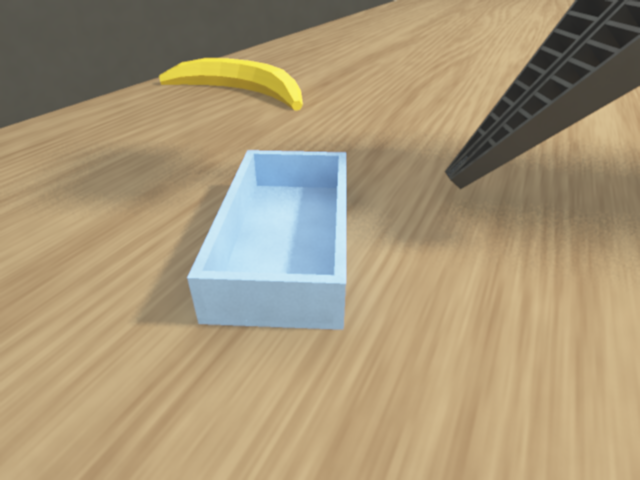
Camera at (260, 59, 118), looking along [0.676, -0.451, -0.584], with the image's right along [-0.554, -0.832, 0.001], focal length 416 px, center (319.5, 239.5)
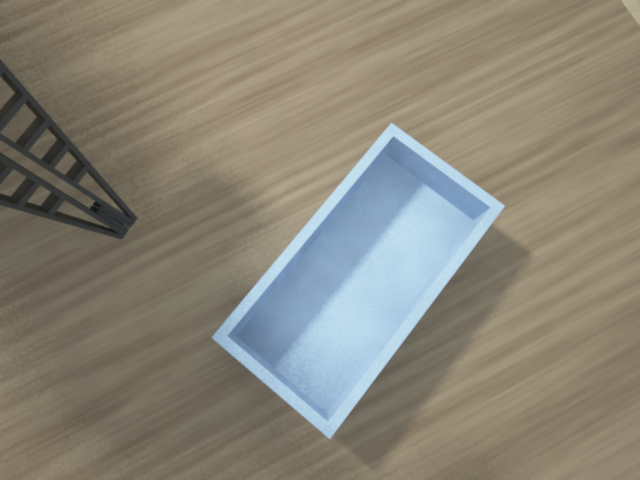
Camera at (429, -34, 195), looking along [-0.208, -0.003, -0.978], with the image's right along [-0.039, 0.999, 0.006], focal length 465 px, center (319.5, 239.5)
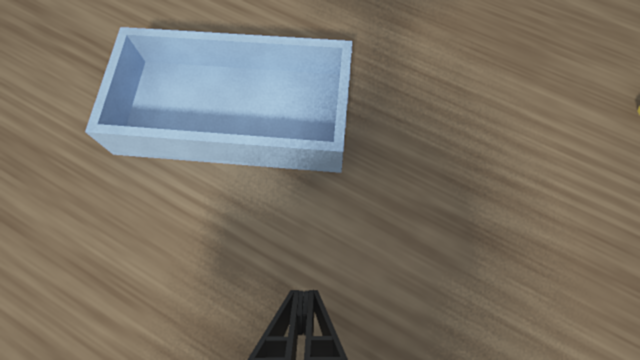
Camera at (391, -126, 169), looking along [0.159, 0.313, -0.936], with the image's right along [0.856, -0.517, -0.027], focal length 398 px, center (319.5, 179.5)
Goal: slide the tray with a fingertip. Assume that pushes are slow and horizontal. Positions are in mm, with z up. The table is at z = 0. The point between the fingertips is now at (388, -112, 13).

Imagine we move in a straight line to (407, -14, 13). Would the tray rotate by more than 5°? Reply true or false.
true
